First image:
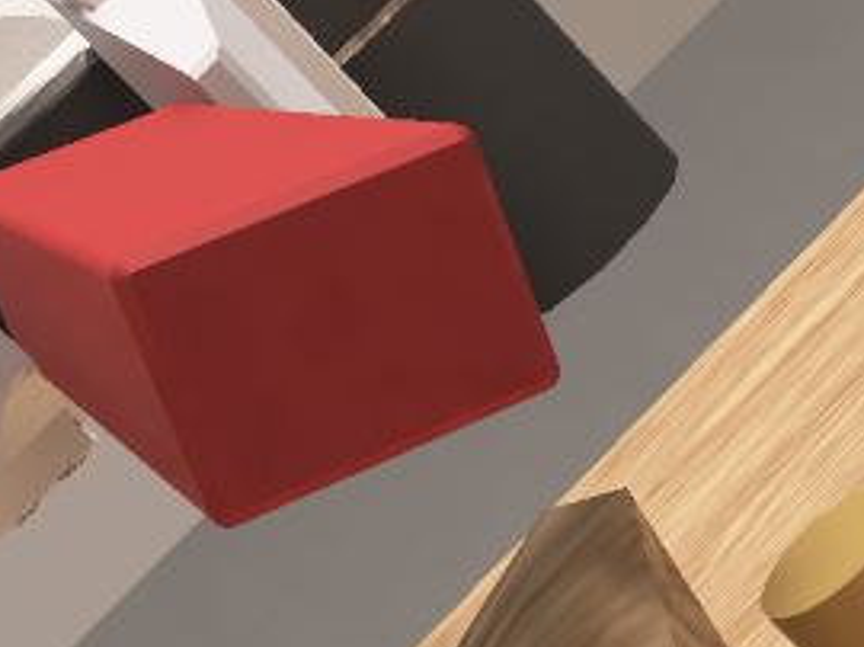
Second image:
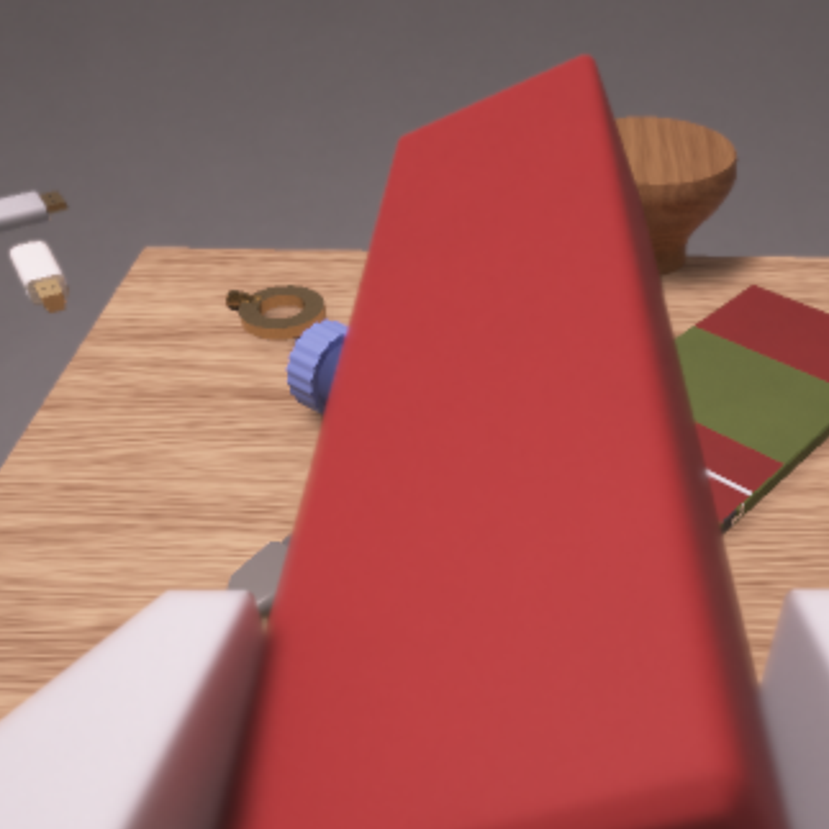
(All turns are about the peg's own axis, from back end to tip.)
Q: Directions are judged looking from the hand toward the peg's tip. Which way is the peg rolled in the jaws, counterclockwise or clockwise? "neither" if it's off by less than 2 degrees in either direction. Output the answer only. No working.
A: counterclockwise
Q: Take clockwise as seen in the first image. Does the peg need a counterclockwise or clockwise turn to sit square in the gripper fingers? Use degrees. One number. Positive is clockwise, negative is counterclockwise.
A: -23
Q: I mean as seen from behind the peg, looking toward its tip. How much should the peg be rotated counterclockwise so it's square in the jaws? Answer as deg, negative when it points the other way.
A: -23
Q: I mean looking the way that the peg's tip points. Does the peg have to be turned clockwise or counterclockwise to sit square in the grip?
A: clockwise
